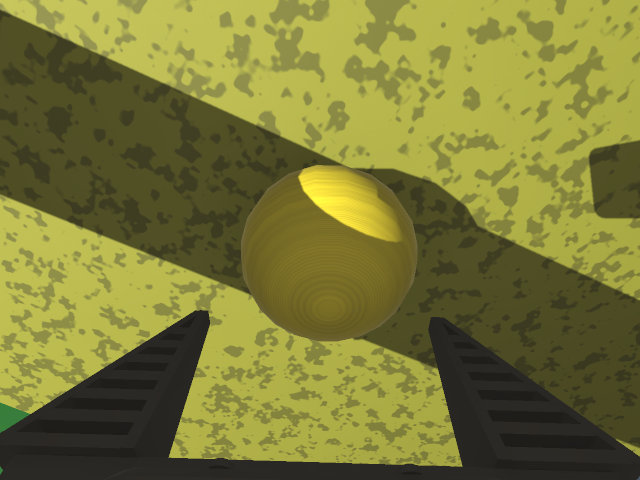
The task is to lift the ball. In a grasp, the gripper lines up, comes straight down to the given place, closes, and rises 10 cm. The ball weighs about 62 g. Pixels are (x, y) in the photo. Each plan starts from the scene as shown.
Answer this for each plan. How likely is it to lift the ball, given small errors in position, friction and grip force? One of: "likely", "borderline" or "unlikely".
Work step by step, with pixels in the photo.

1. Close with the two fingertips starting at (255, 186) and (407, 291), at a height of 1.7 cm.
Way in: clear.
The fingers overlap it by 4.1 cm from their tips.
Width at the pads: 5.7 cm
Once gripped, the pads press on it head-on.
Weight: about 62 g
Center of mass: (328, 252), 0.0 cm horizontally from the middle of where it's gripped
The pads can hold that.
Answer: likely

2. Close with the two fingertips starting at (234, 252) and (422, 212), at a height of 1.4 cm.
Way in: clear.
The fingers overlap it by 4.4 cm from their tips.
Width at the pads: 5.7 cm
Once gripped, the pads press on it head-on.
Weight: about 62 g
Center of mass: (328, 252), 0.1 cm horizontally from the middle of where it's gripped
The pads can hold that.
Answer: likely

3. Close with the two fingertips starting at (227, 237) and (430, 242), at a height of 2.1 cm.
Way in: clear.
The fingers overlap it by 3.7 cm from their tips.
Width at the pads: 5.7 cm
Once gripped, the pads press on it head-on.
Weight: about 62 g
Center of mass: (328, 252), 0.3 cm horizontally from the middle of where it's gripped
The pads can hold that.
Answer: likely
